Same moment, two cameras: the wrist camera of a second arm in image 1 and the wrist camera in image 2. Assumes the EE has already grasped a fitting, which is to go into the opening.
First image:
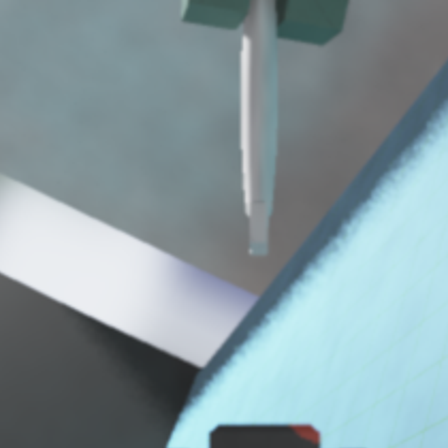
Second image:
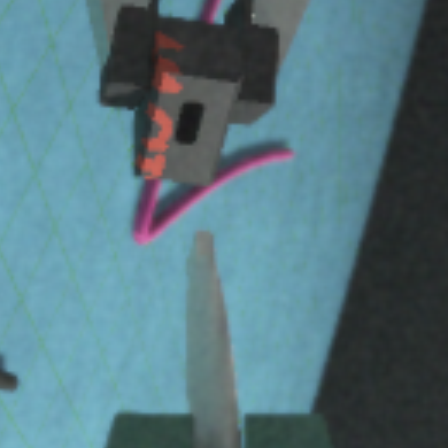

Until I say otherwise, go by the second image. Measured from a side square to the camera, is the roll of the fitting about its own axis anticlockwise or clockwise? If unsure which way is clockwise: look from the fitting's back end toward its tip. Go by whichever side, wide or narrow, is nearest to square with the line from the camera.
clockwise
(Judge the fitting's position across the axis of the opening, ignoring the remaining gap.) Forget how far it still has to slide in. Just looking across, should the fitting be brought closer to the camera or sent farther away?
closer
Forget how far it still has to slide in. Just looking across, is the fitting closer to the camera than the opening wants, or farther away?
farther away
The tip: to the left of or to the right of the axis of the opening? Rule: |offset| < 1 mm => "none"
none
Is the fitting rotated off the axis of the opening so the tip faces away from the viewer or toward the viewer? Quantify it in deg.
0 deg
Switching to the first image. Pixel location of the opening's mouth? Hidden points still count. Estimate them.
(264, 428)
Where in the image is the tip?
(258, 248)
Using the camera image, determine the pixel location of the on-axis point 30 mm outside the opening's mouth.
(264, 219)
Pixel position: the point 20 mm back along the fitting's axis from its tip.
(259, 124)
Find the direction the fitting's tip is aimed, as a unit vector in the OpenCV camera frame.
[0.00, 0.95, -0.31]
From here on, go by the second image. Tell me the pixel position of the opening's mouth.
(188, 123)
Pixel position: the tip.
(199, 248)
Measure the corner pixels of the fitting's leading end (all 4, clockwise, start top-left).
(195, 228), (214, 230), (203, 267), (185, 265)
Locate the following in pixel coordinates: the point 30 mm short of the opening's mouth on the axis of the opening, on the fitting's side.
(199, 249)
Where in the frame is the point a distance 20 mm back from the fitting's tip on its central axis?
(207, 351)
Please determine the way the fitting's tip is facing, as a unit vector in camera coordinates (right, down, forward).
[-0.07, -0.68, 0.73]
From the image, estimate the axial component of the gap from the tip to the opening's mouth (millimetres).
26
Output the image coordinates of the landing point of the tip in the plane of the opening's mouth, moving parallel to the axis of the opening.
(190, 138)
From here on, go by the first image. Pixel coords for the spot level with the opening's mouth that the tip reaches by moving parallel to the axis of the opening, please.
(258, 429)
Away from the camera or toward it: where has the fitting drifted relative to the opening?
Away from it
